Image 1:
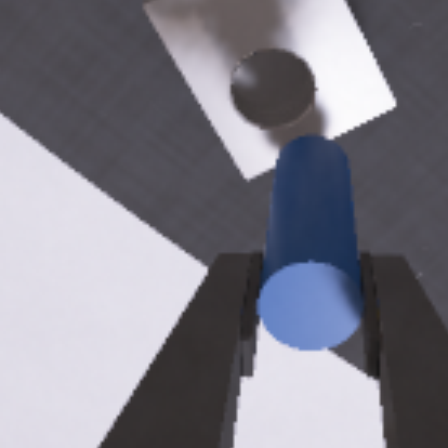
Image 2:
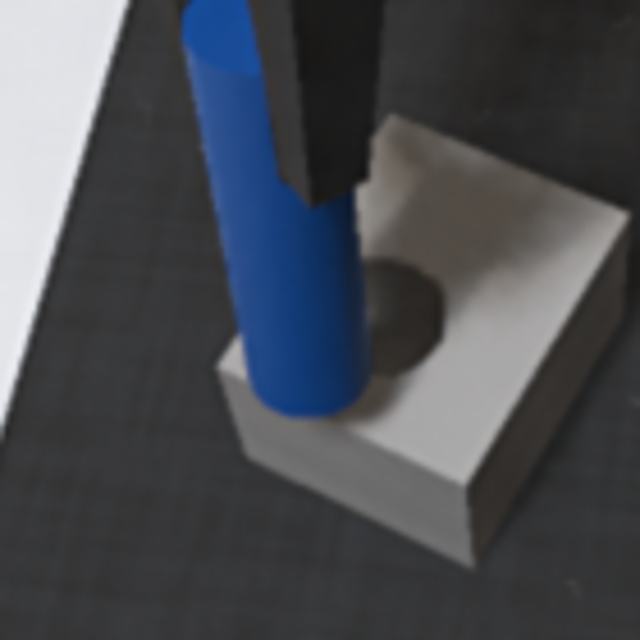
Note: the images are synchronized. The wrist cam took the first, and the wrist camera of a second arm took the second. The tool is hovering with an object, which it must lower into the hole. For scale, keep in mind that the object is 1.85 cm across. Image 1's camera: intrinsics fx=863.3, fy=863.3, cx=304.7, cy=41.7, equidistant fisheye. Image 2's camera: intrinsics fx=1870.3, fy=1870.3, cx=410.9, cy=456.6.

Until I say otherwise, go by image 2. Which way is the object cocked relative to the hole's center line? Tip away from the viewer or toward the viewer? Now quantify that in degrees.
9° toward
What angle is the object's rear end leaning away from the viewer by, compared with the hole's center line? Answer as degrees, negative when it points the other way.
9
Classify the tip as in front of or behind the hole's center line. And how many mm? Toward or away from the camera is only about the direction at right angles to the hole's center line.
14.4 mm in front
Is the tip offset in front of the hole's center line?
yes
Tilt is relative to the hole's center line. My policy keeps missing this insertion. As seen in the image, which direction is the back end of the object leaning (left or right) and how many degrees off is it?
Right, 3 degrees
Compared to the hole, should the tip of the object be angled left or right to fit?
Right.
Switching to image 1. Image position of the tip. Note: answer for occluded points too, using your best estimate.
(312, 170)
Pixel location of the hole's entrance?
(273, 89)
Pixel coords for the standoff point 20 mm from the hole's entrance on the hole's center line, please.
(279, 122)
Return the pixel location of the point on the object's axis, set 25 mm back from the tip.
(311, 211)
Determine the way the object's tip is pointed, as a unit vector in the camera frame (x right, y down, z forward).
[0.01, -0.23, 0.97]
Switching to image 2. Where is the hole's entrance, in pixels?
(379, 316)
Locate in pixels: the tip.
(310, 368)
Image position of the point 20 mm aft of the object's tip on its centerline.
(297, 278)
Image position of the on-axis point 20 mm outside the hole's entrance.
(367, 246)
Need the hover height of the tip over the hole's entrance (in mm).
12.8
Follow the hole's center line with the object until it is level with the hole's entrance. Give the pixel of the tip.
(320, 409)
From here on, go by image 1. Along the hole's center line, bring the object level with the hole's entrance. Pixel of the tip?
(306, 147)
